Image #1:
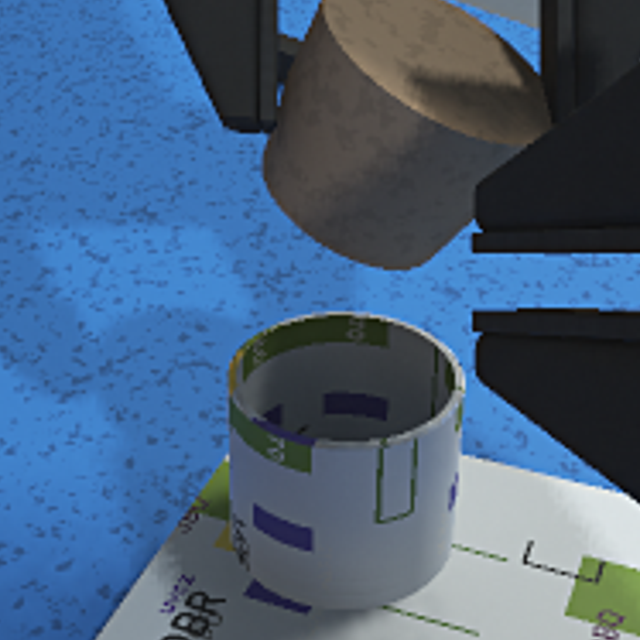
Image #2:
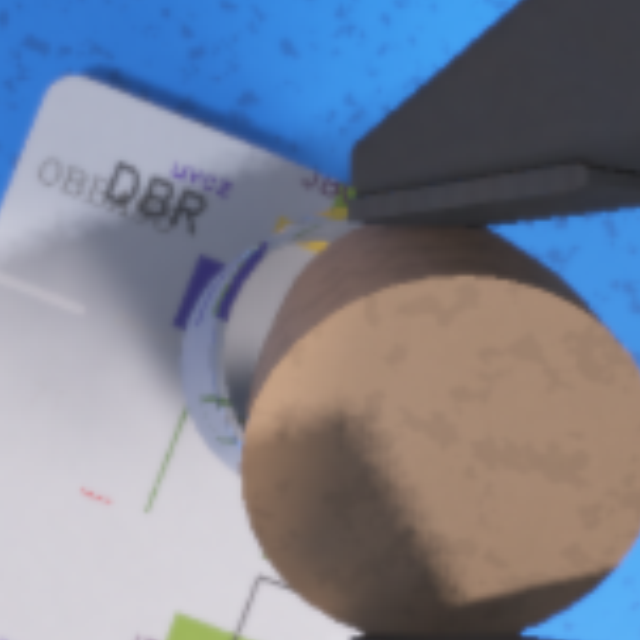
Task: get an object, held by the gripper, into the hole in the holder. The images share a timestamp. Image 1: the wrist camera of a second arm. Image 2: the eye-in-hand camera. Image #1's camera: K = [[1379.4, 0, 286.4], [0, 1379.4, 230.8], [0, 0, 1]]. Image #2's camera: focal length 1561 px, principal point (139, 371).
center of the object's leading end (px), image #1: (351, 199)
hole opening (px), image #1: (345, 374)
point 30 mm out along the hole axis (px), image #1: (350, 188)
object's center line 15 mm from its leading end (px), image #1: (405, 113)
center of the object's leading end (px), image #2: (415, 348)
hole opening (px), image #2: (362, 359)
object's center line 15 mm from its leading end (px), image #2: (434, 420)
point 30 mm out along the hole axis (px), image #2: (437, 348)
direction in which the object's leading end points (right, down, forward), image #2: [0.05, -0.41, 0.91]
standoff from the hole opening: 29 mm
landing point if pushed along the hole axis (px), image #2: (345, 359)
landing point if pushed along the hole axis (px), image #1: (346, 382)

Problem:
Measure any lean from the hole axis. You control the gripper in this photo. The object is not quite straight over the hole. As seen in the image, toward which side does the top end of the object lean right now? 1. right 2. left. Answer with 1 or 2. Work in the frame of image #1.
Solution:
1

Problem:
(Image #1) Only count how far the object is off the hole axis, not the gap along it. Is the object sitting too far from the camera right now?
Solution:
No

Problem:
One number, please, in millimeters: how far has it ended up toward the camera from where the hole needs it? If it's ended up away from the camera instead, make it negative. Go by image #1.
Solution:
+2 mm

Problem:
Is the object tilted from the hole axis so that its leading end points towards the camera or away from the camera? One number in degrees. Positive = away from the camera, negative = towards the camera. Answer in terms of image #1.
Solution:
7

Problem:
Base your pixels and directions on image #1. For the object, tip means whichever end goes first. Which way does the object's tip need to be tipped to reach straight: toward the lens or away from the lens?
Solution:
Toward the lens, by 7°.

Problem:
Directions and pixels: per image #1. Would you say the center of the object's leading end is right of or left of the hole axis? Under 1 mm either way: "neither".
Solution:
neither

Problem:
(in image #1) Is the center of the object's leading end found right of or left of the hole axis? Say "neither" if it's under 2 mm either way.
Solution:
neither

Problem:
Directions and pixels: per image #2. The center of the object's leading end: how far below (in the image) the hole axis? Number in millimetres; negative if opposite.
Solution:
0

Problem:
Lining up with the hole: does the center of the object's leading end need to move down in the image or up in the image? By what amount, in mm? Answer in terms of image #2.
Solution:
0 mm

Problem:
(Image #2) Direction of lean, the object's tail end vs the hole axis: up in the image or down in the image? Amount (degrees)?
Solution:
26° down

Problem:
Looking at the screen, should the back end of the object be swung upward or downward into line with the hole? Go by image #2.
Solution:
upward

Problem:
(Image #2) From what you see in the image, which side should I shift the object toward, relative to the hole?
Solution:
The right

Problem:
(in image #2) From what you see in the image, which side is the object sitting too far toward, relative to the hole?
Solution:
The left
